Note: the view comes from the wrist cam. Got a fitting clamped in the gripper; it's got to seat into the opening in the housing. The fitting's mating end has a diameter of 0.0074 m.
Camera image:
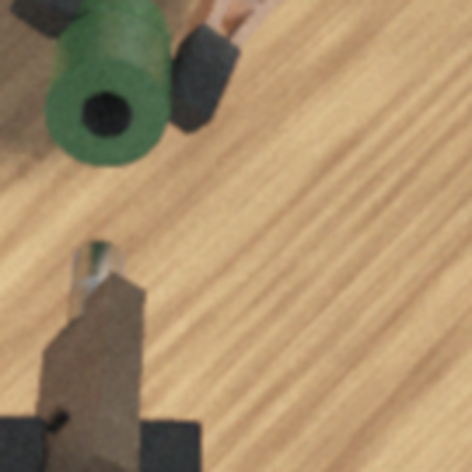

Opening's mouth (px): (106, 115)
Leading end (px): (99, 259)
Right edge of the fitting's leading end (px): (124, 261)
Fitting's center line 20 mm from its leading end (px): (90, 353)
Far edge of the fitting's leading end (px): (97, 279)
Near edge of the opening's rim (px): (108, 91)
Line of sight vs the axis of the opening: 31°
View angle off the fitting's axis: 38°
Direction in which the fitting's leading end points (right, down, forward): [0.07, -0.73, 0.68]
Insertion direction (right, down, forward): [0.07, -0.73, 0.68]
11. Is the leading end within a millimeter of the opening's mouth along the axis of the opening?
No
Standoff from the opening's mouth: 23.8 mm
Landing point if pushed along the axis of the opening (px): (107, 164)
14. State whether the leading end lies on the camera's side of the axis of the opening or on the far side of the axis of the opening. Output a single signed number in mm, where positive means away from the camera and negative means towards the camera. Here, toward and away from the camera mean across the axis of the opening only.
8.6
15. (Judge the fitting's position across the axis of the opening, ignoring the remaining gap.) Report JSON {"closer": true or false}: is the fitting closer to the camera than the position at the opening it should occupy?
{"closer": false}
